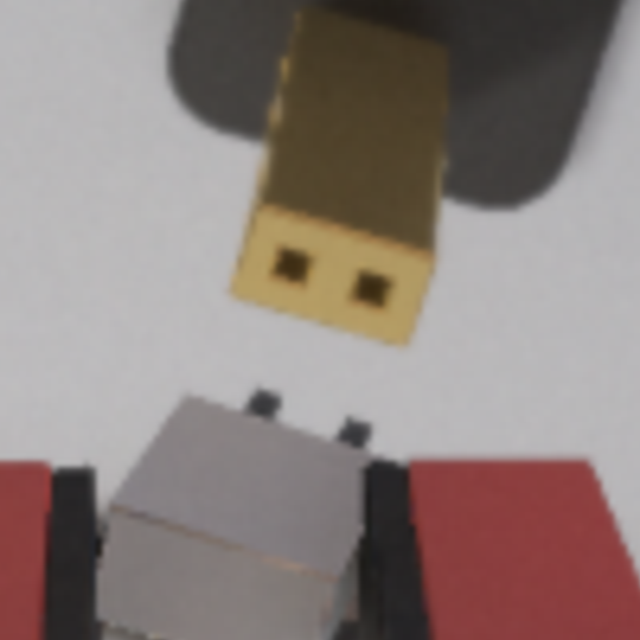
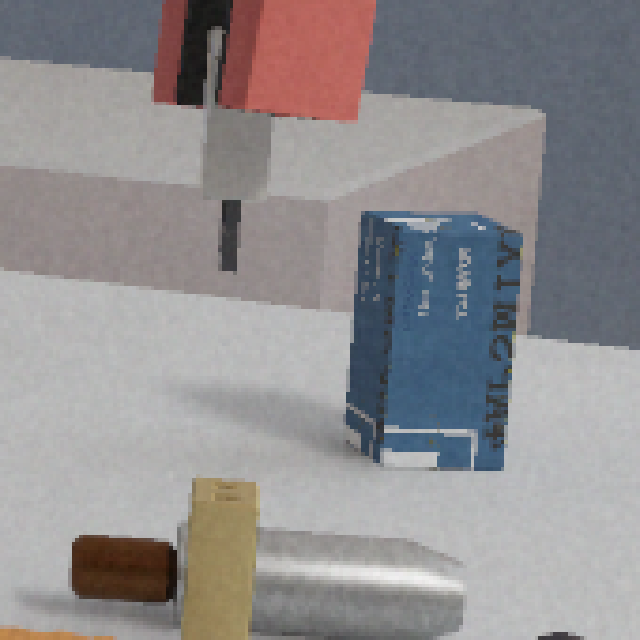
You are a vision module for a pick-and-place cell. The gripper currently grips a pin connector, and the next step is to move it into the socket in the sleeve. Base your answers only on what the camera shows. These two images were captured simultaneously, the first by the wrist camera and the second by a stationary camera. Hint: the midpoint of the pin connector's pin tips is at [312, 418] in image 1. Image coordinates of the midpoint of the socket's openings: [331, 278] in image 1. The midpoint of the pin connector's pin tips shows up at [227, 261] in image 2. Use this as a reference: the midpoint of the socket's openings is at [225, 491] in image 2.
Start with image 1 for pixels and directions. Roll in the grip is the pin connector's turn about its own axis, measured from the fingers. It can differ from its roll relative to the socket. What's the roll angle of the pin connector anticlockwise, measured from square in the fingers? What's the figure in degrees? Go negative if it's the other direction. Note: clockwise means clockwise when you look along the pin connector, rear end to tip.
-14
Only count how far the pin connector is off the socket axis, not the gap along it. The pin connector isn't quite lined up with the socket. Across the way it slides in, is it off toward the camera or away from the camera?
toward
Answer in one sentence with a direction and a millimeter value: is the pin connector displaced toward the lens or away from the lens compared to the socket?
It is displaced 1.4 mm toward the lens.
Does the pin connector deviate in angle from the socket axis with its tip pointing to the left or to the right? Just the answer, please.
right
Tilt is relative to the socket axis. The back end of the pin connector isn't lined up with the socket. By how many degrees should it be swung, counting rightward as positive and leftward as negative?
+9°
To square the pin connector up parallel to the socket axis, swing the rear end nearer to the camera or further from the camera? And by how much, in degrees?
1° further
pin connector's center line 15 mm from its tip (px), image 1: [245, 532]
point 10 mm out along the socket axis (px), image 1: [322, 343]
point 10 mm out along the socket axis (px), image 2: [232, 393]
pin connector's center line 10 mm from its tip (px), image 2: [234, 165]
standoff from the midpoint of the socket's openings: 0.0234 m
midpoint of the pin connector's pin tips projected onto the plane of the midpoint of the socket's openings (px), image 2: [210, 490]
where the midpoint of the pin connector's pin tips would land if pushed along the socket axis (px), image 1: [336, 257]
